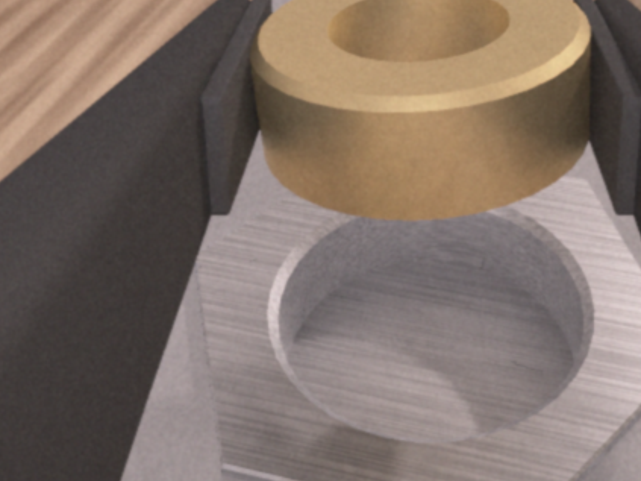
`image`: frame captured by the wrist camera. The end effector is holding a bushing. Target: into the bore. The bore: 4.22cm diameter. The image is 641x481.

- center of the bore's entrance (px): (430, 300)
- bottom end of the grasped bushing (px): (425, 128)
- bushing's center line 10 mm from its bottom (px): (420, 54)
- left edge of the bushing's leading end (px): (265, 136)
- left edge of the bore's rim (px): (278, 299)
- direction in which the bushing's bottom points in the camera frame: [0.06, 0.91, 0.42]
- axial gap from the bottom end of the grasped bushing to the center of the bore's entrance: 29 mm
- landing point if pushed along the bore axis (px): (425, 294)
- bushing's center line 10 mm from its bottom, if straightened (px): (426, 61)

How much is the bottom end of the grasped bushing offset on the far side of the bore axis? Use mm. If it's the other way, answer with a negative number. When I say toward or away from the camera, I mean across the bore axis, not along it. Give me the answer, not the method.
1

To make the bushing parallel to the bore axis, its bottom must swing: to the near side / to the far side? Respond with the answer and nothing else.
far side

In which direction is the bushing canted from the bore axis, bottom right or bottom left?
right

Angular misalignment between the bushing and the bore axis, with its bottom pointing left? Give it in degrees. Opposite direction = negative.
-4
